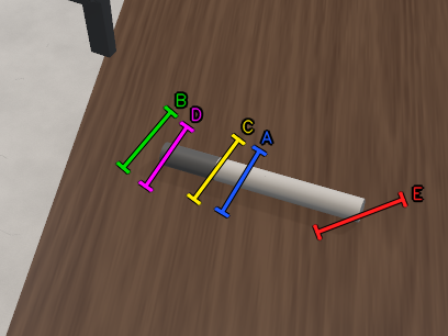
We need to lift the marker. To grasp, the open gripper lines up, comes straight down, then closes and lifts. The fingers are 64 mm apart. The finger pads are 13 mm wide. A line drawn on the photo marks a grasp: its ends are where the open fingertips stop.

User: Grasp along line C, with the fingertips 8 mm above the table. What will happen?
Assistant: It's held firmly, and lifts cleanly.
